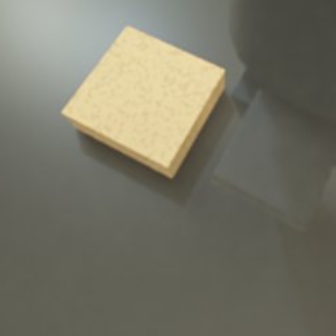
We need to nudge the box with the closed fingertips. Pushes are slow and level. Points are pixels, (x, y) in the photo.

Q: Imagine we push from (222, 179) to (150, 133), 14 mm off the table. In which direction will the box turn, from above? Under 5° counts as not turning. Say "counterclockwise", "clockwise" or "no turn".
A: clockwise
